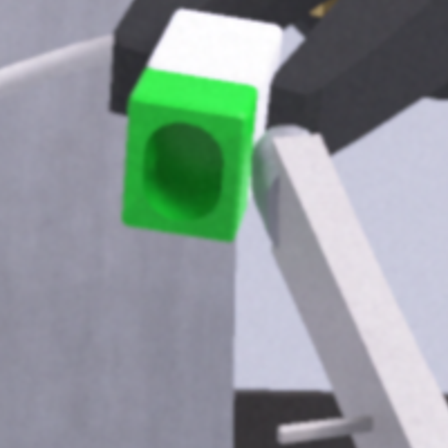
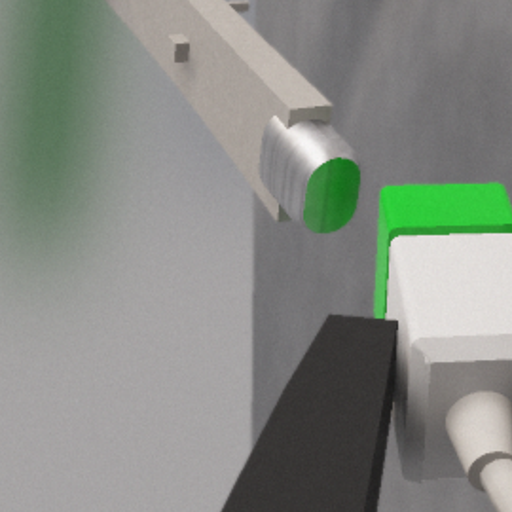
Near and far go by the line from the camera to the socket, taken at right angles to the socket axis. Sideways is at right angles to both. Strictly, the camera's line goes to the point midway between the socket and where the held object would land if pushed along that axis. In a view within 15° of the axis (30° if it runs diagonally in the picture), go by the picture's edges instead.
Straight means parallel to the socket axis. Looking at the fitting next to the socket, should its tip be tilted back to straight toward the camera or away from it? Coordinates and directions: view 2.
Its tip should be tilted back toward the camera.
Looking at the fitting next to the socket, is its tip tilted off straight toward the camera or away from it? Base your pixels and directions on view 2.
Its tip is tilted off away from the camera.
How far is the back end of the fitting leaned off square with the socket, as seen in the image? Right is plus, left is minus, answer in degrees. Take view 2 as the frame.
-20°
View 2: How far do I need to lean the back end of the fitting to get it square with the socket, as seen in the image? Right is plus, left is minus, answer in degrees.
20°
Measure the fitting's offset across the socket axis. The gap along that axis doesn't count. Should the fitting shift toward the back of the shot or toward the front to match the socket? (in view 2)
Toward the back
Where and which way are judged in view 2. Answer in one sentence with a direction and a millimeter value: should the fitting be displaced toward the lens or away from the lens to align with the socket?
It should be displaced 6 mm away from the lens.
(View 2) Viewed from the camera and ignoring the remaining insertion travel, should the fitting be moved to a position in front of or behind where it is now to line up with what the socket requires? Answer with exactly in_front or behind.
behind
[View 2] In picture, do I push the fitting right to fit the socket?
Yes
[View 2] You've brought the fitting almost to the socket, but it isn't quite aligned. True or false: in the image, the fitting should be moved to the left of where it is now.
False
